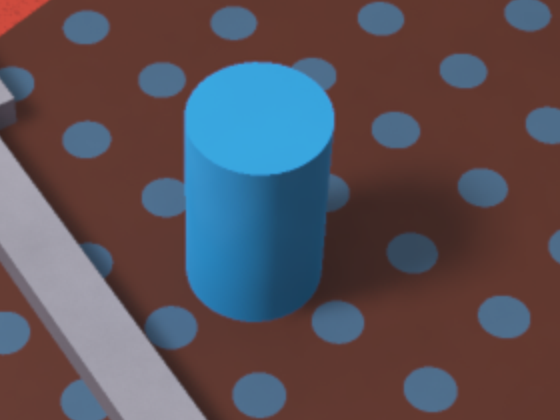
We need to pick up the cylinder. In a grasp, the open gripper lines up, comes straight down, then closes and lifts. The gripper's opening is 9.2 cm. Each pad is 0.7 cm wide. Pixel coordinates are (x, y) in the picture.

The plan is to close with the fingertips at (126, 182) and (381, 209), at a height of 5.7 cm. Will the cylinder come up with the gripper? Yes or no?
Yes
